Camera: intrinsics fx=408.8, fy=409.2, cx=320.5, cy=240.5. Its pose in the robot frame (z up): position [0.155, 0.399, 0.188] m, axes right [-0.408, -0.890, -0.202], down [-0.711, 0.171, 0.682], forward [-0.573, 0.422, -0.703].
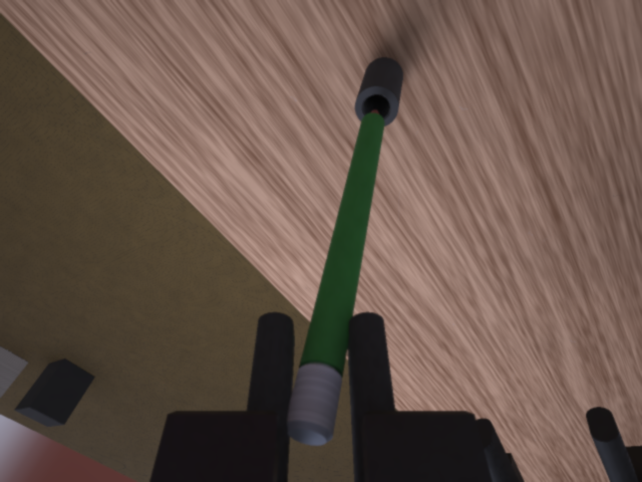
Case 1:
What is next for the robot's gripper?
It's lined up and straight, so push it straight in.
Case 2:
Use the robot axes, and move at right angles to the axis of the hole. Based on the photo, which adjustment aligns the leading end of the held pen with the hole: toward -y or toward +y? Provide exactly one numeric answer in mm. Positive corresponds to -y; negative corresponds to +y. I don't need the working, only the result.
0
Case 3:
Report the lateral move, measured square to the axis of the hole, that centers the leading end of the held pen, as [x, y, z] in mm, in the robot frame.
[0.0, -0.1, 0.0]
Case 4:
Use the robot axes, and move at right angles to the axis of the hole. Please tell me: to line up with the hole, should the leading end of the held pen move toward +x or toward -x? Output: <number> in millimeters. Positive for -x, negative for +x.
0
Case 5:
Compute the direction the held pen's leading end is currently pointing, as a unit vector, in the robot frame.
[0.00, 0.01, -1.00]
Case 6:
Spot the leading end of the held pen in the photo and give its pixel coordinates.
(375, 109)
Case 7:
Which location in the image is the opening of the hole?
(376, 108)
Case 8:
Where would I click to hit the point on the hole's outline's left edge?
(363, 105)
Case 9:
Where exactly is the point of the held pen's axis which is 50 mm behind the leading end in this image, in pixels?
(360, 182)
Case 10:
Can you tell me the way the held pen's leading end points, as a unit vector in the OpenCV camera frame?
[0.19, -0.68, 0.70]
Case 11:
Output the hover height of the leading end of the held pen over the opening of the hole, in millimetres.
1 mm
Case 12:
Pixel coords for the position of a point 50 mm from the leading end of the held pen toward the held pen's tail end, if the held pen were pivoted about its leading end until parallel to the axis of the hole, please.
(358, 182)
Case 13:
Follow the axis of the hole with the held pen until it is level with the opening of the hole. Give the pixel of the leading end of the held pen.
(376, 108)
